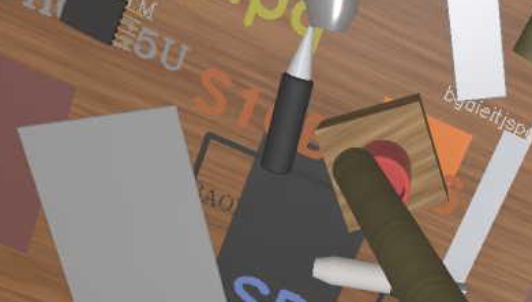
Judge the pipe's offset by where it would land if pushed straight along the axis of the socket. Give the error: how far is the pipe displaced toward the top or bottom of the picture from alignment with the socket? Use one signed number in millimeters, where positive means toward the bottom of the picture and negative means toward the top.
-7.3 mm

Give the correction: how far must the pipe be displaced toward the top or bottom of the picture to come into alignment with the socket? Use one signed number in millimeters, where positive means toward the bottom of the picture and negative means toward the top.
+7.3 mm

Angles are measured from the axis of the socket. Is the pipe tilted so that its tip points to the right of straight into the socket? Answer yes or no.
no

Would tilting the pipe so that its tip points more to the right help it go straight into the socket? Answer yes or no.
yes

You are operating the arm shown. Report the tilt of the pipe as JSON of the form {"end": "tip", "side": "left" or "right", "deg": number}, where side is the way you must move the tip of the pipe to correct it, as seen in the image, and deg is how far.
{"end": "tip", "side": "right", "deg": 16}

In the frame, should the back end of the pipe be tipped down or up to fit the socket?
up

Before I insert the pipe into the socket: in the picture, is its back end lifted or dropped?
Dropped

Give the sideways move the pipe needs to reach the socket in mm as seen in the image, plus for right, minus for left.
+6.8 mm
